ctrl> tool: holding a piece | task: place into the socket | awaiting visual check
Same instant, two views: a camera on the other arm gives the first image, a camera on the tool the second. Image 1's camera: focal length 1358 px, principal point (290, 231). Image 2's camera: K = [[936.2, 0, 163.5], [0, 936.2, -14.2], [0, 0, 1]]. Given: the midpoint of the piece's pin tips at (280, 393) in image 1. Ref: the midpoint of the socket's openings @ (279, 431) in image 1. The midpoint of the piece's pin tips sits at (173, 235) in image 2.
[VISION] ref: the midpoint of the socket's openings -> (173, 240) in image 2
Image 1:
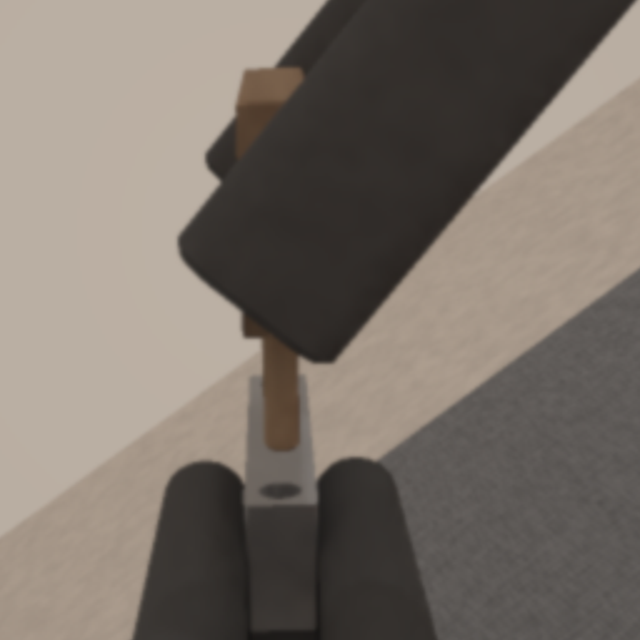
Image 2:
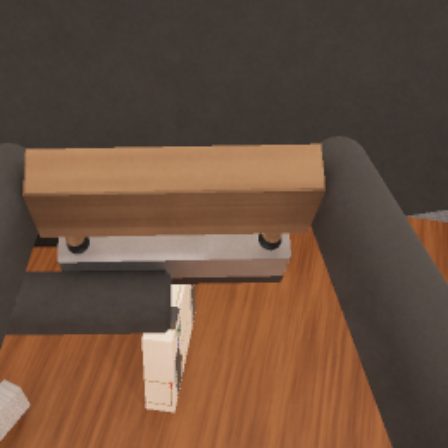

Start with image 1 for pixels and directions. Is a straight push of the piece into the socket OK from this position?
Yes. It's lined up and straight, so guide it straight in.
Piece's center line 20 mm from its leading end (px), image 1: (277, 254)
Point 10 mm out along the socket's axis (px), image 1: (277, 363)
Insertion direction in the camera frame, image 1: [0.02, 0.98, 0.19]
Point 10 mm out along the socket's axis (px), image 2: (173, 228)
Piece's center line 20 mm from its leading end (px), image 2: (173, 208)
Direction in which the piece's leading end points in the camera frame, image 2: [0.01, 0.51, 0.86]
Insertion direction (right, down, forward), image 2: [0.02, 0.51, 0.86]
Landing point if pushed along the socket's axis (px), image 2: (173, 242)
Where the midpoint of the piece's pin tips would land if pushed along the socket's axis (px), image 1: (281, 431)
